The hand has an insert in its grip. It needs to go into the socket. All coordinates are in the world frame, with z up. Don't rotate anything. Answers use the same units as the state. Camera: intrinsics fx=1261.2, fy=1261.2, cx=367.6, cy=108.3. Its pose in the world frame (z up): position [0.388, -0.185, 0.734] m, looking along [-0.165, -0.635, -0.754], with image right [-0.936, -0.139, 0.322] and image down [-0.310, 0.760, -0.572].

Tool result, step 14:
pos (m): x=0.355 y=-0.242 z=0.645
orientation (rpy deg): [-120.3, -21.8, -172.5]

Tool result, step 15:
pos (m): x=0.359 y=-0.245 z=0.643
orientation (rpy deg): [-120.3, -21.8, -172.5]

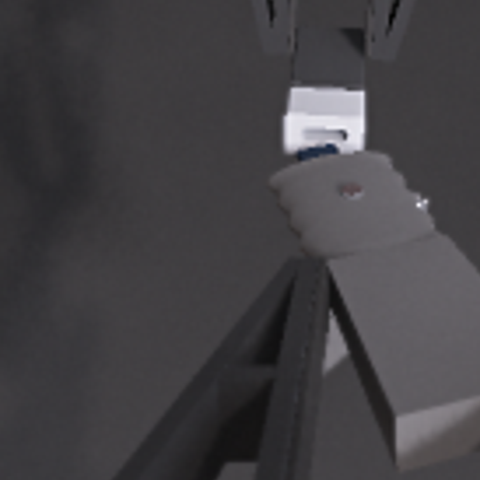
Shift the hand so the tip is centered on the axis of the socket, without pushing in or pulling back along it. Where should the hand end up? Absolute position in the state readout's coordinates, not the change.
x=0.358 y=-0.245 z=0.644
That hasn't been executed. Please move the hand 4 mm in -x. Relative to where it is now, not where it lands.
x=-0.004 y=0.000 z=0.000
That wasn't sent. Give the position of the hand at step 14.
x=0.355 y=-0.242 z=0.645
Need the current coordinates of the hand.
x=0.359 y=-0.245 z=0.643
